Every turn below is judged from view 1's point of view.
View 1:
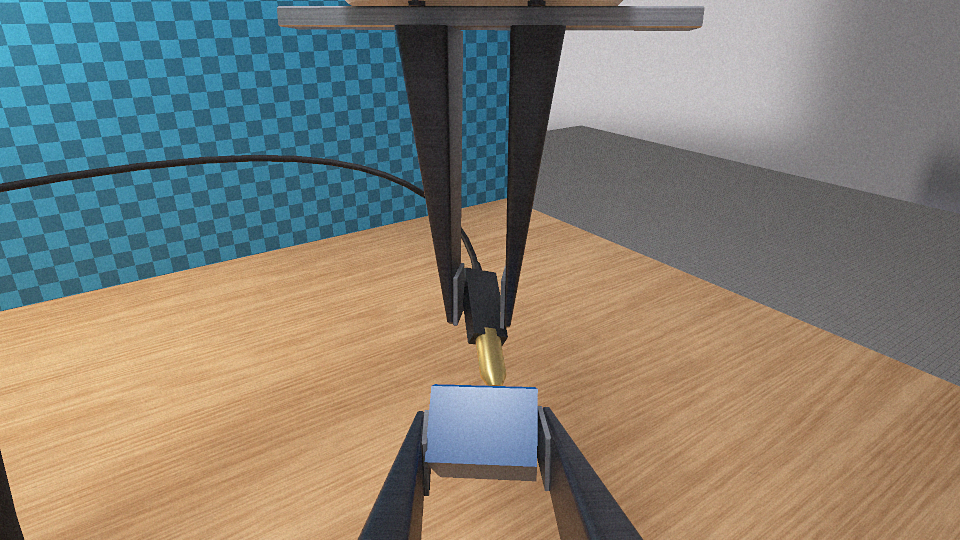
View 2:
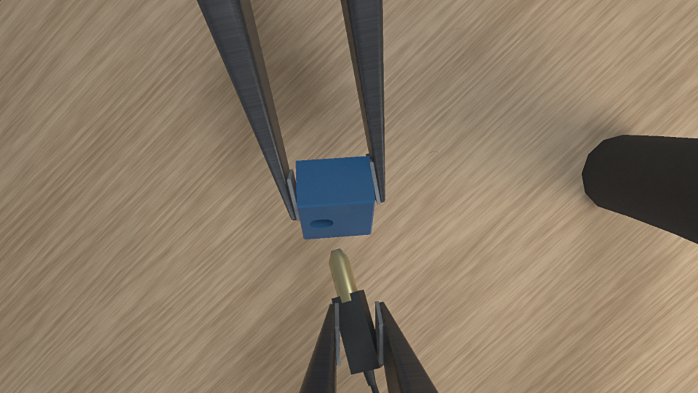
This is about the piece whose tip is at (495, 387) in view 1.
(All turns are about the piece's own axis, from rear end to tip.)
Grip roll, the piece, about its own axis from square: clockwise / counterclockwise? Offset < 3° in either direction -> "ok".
clockwise
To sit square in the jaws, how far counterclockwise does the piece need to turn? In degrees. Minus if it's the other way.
24
